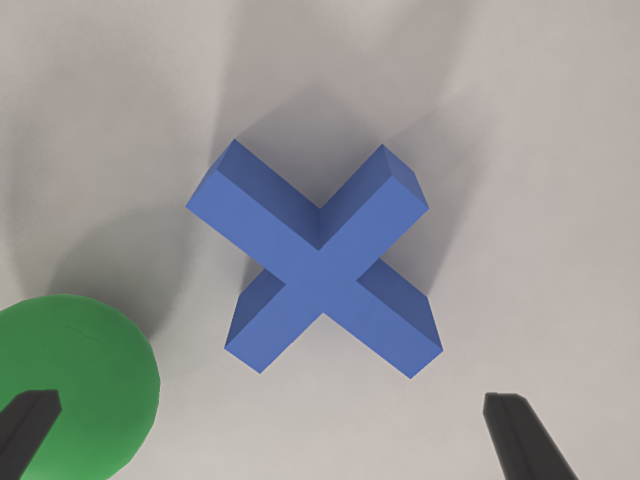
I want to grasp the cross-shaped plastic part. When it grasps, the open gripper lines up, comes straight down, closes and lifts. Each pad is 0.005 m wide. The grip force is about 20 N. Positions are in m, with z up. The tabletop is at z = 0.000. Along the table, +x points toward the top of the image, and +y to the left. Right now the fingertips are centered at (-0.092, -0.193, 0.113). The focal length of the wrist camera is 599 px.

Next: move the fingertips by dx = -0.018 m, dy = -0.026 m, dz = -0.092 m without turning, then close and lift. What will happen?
It's held firmly, and lifts cleanly.

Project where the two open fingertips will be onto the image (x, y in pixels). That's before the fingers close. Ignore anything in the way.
(264, 261) and (490, 261)

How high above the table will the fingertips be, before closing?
0.021 m
